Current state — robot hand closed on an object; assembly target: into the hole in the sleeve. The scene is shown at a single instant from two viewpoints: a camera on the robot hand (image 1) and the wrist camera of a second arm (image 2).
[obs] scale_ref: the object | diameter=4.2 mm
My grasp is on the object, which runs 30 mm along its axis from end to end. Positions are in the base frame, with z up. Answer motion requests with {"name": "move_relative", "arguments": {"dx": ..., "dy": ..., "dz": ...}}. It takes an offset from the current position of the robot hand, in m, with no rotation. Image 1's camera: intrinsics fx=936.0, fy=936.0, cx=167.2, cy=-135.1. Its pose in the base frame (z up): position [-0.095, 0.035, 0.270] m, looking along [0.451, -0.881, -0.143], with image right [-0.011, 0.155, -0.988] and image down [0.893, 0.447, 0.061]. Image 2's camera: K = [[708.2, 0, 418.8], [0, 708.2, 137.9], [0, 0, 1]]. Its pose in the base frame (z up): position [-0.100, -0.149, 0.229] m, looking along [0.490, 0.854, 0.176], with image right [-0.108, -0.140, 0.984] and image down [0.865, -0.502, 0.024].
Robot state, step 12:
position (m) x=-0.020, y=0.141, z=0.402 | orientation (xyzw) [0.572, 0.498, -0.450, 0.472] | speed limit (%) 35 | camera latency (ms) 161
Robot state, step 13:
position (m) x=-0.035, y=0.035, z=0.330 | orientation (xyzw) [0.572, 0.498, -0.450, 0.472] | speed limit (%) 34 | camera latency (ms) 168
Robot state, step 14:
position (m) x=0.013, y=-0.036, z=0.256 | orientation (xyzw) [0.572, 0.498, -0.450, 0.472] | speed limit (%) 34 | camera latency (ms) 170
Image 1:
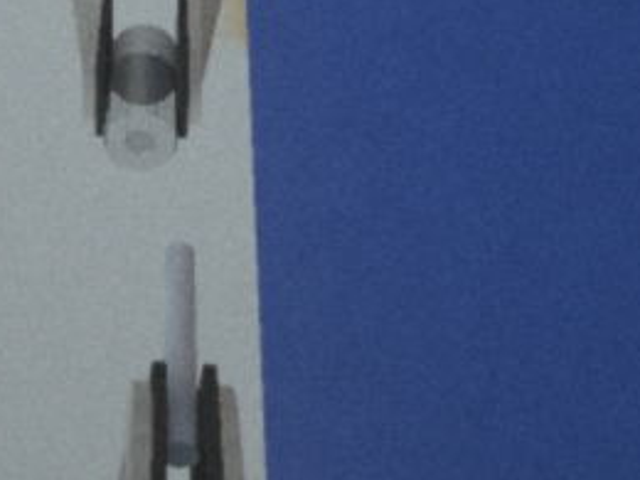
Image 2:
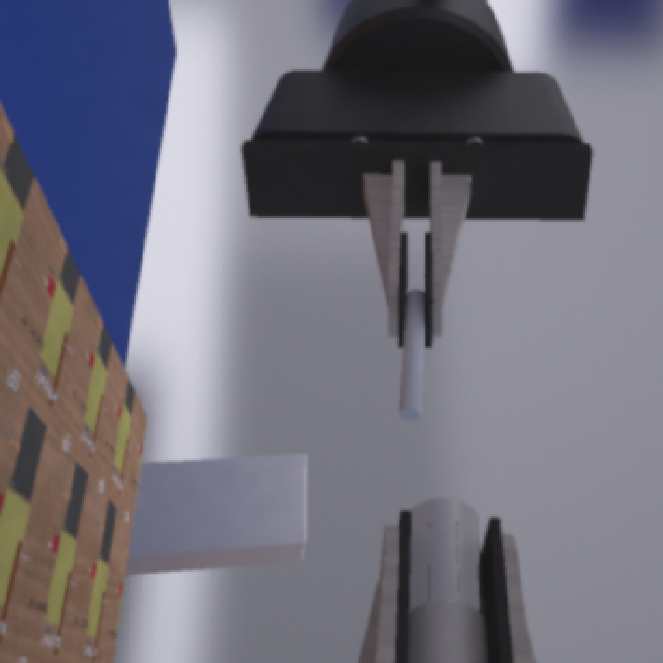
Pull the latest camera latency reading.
170 ms
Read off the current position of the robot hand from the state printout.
x=0.013, y=-0.036, z=0.256
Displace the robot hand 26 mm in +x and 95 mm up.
{"name": "move_relative", "arguments": {"dx": 0.026, "dy": 0.000, "dz": 0.095}}
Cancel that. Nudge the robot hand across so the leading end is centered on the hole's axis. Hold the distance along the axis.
{"name": "move_relative", "arguments": {"dx": -0.001, "dy": -0.001, "dz": 0.006}}
